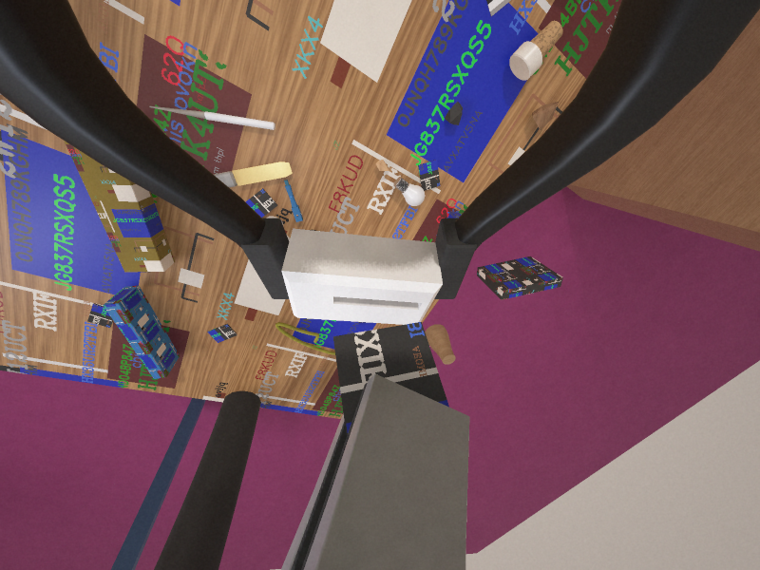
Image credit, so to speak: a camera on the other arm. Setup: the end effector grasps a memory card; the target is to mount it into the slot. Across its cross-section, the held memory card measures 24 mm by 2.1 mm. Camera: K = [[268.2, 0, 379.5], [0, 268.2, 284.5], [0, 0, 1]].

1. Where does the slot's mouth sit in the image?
x=377, y=303
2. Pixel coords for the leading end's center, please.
x=378, y=330
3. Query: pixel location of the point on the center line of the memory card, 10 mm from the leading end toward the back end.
x=386, y=367
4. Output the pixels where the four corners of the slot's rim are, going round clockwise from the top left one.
x=333, y=296, x=422, y=303, x=418, y=309, x=333, y=303
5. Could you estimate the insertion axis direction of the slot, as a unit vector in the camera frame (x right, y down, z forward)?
[0.00, -0.83, 0.56]
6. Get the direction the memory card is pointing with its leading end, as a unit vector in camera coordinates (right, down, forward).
[-0.22, -0.83, 0.52]
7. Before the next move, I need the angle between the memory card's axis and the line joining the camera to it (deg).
68
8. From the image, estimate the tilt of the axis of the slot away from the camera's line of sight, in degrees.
60
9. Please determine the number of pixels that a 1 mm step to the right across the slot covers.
3.4
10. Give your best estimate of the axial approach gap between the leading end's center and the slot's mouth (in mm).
9.9
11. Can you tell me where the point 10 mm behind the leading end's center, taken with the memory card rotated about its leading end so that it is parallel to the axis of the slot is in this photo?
x=378, y=367
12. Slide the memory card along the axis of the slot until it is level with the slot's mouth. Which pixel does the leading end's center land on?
x=378, y=298
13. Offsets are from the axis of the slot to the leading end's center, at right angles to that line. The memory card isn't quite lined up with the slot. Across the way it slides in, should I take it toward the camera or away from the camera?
away
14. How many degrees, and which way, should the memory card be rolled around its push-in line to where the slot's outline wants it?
3° clockwise.
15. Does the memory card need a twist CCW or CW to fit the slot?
It needs a 3° twist CW.
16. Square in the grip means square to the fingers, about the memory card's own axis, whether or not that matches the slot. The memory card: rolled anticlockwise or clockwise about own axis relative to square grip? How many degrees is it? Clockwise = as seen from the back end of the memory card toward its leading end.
14° anticlockwise
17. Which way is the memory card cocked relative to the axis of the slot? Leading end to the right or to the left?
Left
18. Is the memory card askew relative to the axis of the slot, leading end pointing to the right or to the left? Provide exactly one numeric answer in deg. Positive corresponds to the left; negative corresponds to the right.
13
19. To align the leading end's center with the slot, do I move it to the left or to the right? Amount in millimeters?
0.2 mm left
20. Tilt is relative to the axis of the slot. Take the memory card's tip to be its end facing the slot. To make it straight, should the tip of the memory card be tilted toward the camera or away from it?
The tip should be tilted 2° away from the camera.
